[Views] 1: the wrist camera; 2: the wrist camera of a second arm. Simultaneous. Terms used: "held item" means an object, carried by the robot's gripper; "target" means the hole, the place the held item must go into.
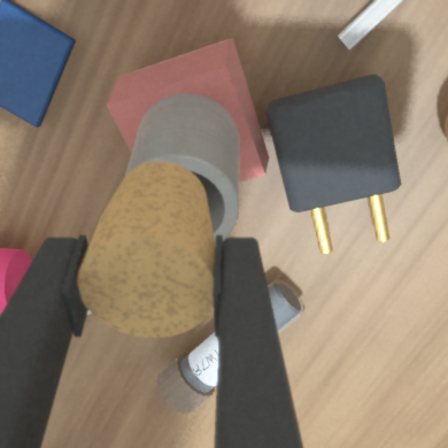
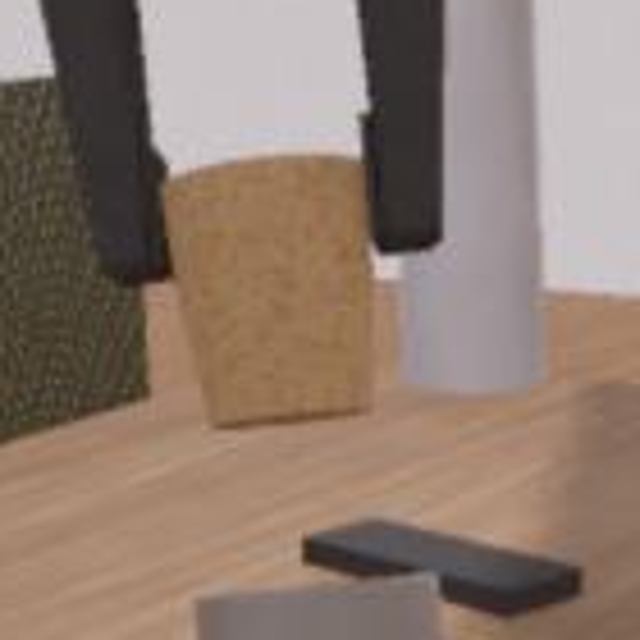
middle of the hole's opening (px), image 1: (179, 208)
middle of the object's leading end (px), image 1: (163, 199)
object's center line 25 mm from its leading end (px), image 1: (149, 279)
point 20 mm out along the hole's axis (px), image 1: (172, 260)
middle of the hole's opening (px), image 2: (315, 584)
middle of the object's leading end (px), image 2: (291, 419)
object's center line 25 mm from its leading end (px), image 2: (266, 201)
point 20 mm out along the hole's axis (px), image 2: (297, 418)
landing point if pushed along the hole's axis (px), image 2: (309, 585)
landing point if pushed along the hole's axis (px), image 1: (171, 153)
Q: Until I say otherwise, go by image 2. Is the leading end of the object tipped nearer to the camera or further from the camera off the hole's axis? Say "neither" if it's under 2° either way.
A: neither
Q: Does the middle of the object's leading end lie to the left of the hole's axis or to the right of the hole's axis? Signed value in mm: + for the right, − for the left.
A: -0.7
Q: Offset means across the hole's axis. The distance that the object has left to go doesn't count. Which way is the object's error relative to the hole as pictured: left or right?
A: Left
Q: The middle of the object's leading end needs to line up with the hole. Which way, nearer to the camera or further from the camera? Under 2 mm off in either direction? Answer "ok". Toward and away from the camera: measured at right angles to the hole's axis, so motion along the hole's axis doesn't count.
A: further
